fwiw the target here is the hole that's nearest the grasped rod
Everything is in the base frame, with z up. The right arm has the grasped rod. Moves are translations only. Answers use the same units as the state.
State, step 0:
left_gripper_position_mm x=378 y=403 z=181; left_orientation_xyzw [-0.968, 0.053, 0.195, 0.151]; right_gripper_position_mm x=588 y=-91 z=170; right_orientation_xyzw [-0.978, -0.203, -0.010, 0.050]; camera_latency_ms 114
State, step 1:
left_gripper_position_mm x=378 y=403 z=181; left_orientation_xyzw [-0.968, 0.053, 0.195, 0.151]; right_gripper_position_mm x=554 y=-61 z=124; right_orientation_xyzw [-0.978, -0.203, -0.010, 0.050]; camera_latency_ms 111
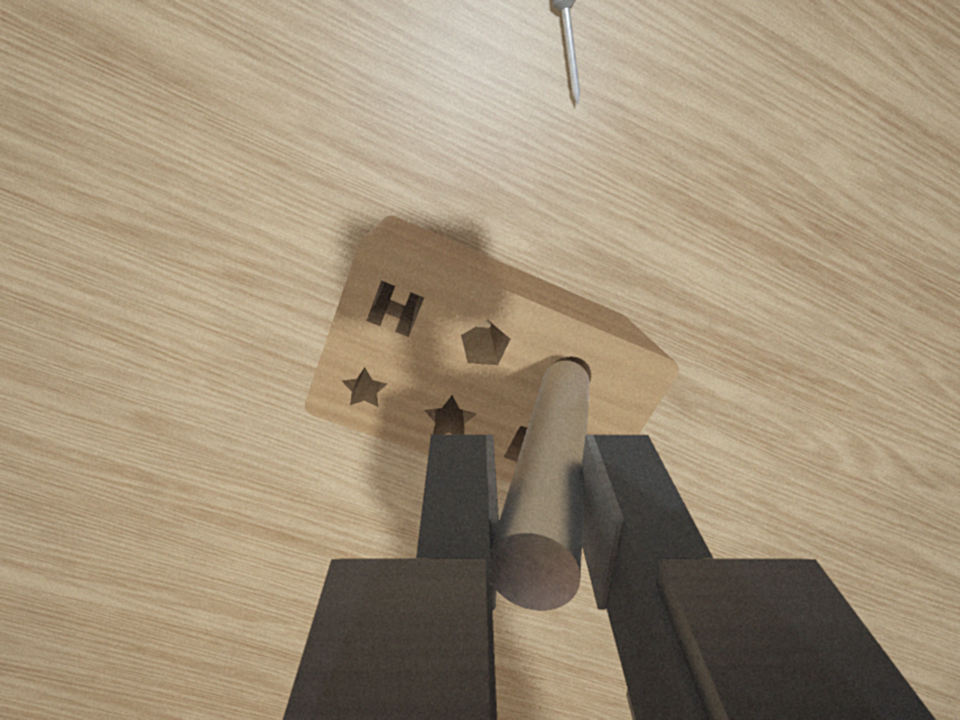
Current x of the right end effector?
554

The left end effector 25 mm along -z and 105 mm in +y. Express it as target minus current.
x=0 y=105 z=-25
